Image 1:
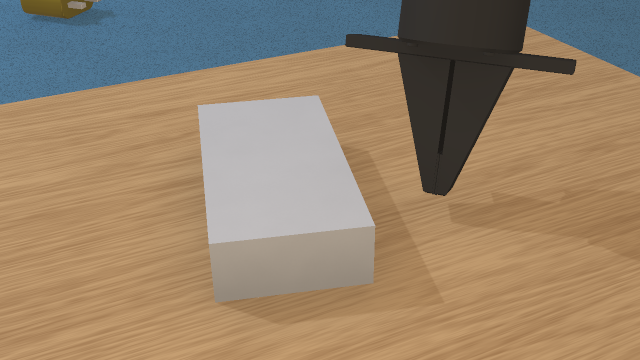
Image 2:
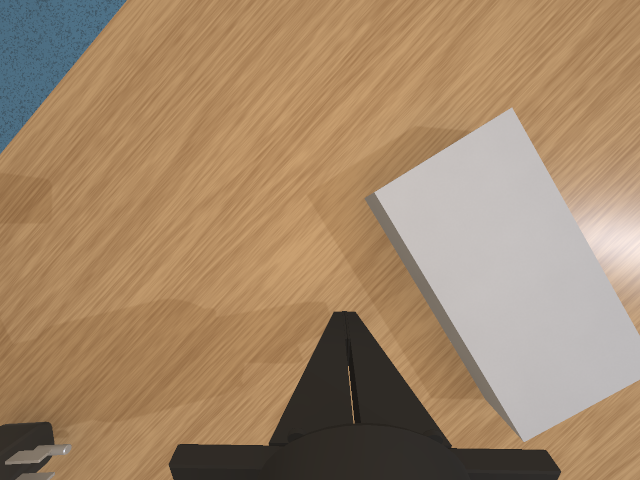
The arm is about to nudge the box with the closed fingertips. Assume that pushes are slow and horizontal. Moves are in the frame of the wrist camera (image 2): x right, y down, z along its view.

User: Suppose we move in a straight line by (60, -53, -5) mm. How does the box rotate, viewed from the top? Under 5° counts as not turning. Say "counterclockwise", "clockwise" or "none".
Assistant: clockwise

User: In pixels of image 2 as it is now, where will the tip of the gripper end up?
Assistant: (463, 221)

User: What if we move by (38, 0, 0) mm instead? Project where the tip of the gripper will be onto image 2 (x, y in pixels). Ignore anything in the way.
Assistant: (416, 323)
